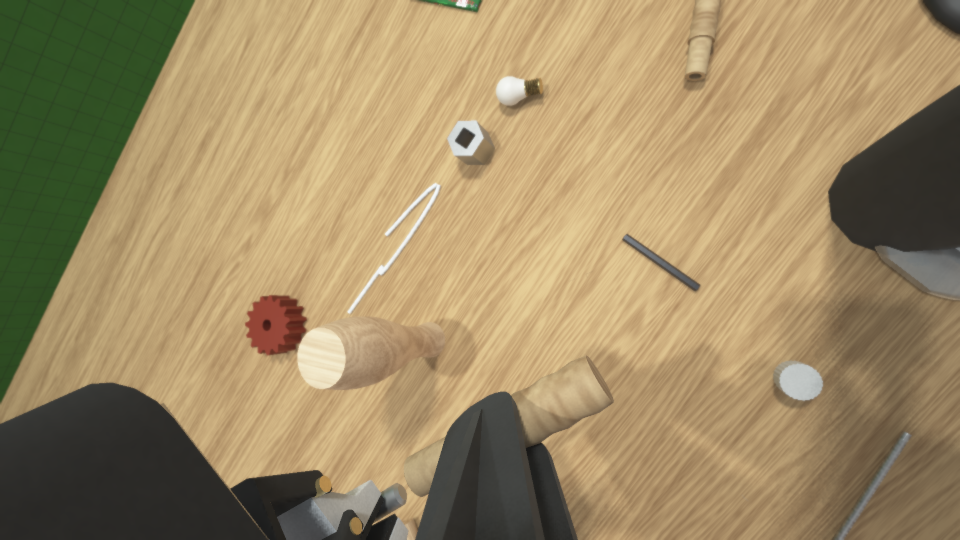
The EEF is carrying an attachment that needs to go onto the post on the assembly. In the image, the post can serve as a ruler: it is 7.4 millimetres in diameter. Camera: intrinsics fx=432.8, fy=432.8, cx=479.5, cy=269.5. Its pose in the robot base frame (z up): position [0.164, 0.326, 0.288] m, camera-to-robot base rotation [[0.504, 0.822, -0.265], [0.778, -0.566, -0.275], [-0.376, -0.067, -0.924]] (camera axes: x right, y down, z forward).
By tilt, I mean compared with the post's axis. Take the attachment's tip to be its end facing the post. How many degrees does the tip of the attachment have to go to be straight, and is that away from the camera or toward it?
7°, toward the camera

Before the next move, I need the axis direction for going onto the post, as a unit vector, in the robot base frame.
[0.00, -0.98, 0.19]

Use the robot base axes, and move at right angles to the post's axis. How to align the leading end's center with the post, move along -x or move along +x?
+x

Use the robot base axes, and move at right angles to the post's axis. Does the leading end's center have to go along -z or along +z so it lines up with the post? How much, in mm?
-z, 1 mm

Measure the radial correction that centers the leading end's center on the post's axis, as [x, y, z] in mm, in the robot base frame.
[2.2, -0.1, -0.8]

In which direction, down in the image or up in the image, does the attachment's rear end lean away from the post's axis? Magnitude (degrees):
Down, 3 deg

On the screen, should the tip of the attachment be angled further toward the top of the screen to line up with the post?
No

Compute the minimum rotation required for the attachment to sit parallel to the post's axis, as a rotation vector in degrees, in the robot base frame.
[-7, 0, 2]

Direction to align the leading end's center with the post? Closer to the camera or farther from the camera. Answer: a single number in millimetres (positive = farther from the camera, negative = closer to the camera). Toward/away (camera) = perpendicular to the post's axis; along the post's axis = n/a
+1

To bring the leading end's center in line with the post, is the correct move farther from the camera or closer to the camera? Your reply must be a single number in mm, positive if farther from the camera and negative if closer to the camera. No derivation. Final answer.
+1
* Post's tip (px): [402, 492]
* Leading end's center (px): [416, 476]
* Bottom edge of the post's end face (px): [405, 499]
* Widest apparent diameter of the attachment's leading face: 43 px
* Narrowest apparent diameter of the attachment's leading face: 22 px
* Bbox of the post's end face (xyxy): [398, 484, 407, 499]
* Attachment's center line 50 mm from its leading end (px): [542, 408]
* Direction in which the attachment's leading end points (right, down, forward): [-0.82, 0.53, 0.23]
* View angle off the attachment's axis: 58 deg
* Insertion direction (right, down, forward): [-0.83, 0.54, 0.10]
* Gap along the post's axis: 7 mm
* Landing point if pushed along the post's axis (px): [398, 486]
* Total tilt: 7 deg
